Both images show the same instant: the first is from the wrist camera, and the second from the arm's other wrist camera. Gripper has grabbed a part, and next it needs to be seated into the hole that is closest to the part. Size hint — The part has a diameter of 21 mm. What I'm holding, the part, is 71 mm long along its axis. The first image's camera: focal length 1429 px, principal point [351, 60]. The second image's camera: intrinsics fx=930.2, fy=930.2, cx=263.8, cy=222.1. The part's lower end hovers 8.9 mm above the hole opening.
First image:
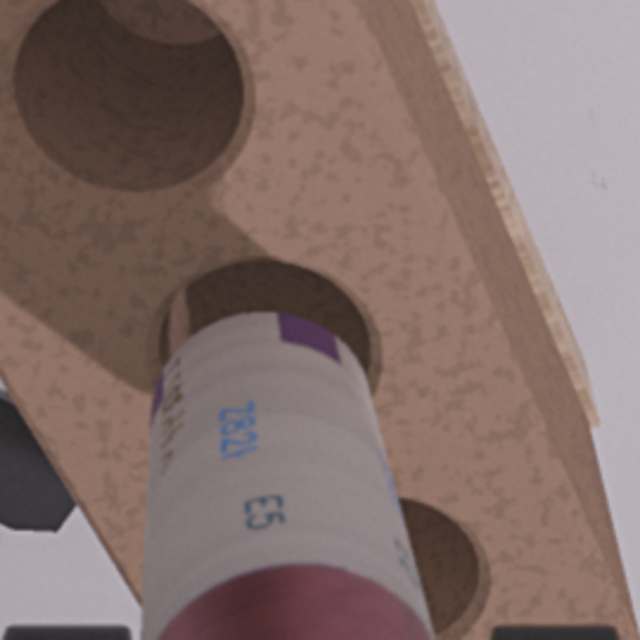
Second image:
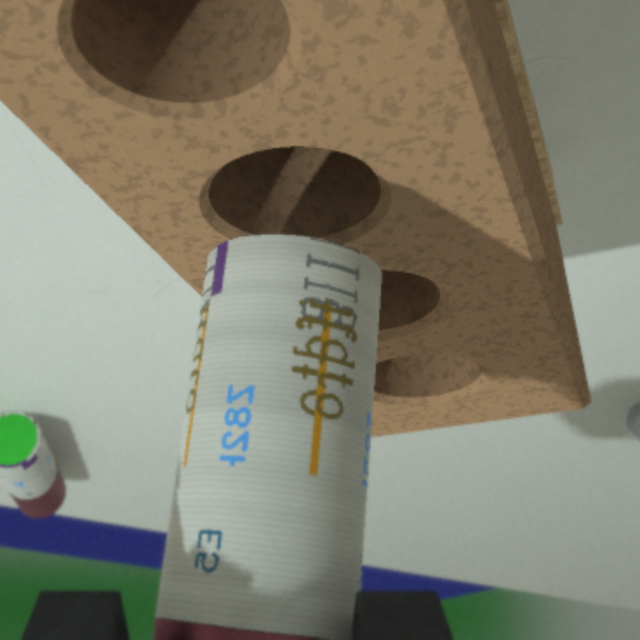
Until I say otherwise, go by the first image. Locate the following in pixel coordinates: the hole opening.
[264, 358]

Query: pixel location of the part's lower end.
[261, 412]

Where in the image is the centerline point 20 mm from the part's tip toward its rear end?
[273, 530]

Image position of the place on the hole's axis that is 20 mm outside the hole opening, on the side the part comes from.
[250, 490]

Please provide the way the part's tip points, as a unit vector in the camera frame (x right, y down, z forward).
[-0.11, -0.25, 0.96]

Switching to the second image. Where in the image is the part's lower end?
[294, 266]

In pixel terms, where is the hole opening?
[295, 203]

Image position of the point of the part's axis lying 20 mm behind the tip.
[276, 432]

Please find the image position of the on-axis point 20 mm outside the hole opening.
[298, 350]

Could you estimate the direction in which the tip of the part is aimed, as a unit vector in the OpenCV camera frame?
[0.11, -0.91, 0.39]

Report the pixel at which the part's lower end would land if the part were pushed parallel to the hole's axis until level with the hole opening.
[293, 204]

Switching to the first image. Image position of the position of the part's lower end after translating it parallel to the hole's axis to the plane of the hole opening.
[266, 357]

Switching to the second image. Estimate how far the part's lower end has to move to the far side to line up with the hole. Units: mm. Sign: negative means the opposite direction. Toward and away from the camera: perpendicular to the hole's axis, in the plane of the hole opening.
-0.1

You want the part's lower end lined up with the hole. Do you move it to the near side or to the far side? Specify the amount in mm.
0.1 mm to the near side

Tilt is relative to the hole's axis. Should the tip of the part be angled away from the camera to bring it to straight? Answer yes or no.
yes

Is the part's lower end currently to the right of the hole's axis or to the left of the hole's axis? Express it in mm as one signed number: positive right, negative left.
-0.2

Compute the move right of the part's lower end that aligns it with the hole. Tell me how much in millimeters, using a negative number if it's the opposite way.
0.2

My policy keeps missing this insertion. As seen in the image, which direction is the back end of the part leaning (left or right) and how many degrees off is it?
Left, 7.0 degrees

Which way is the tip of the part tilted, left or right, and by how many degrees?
Right, 7.0 degrees

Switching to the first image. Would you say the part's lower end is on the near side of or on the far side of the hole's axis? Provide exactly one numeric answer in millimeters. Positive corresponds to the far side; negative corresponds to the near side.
-0.1

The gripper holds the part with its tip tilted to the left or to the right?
The tip is tilted to the left.
